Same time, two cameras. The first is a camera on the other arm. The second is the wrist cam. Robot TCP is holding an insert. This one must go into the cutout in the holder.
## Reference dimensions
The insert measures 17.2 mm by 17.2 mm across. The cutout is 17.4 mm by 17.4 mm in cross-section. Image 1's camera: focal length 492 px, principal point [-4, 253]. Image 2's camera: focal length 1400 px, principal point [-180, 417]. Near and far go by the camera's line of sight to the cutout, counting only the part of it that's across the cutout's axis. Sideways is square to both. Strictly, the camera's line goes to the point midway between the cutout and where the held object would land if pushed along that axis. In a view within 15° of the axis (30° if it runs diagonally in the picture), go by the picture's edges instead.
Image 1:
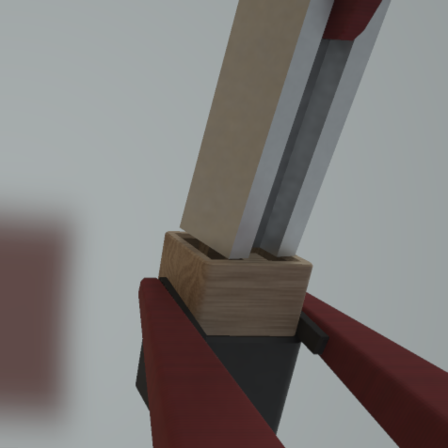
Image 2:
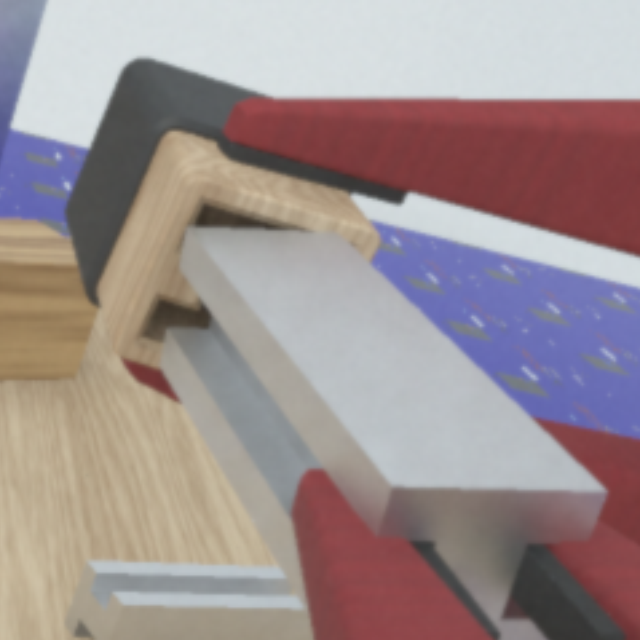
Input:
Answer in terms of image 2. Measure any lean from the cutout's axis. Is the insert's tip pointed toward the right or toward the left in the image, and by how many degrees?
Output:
Toward the left, 6°
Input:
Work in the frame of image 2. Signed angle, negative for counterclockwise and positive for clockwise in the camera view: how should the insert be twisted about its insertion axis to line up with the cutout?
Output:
13°
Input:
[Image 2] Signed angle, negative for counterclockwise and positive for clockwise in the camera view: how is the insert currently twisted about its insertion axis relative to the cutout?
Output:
-13°
